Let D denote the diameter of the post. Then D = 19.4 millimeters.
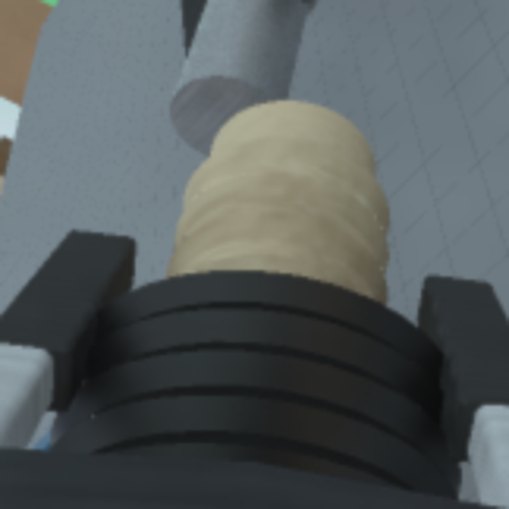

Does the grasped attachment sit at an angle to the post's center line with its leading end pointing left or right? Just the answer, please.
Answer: left

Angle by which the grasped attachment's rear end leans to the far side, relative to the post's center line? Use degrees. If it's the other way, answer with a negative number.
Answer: -4

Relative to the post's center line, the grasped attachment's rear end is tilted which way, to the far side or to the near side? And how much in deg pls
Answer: 4 deg to the near side

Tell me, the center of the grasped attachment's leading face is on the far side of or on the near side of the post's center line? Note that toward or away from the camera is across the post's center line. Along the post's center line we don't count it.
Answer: near side

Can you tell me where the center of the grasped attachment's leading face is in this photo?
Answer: (292, 165)

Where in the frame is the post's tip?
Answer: (225, 119)

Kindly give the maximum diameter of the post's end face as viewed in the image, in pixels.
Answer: 113

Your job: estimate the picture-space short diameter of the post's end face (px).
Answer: 82

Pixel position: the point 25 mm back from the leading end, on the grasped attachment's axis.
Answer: (277, 283)

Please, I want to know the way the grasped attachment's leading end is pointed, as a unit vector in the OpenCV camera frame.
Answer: [0.05, -0.75, 0.66]

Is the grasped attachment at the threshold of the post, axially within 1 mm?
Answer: no

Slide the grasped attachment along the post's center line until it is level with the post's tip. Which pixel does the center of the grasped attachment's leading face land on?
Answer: (304, 108)
